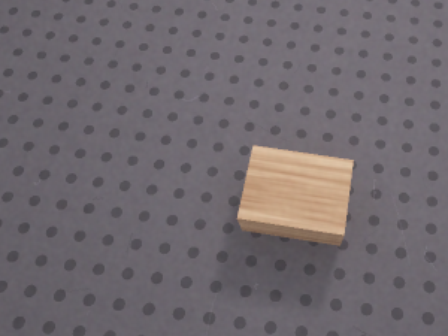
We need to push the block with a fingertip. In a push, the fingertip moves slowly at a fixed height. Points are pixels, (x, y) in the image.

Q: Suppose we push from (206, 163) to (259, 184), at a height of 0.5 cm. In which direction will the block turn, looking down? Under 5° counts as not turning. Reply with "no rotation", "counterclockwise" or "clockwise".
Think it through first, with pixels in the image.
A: In the image, it goes mostly right.
The center of mass is at (296, 195).
The push's line passes through the center of mass.
Pushing right, through the center of mass, slides it with almost no turn.
Answer: no rotation
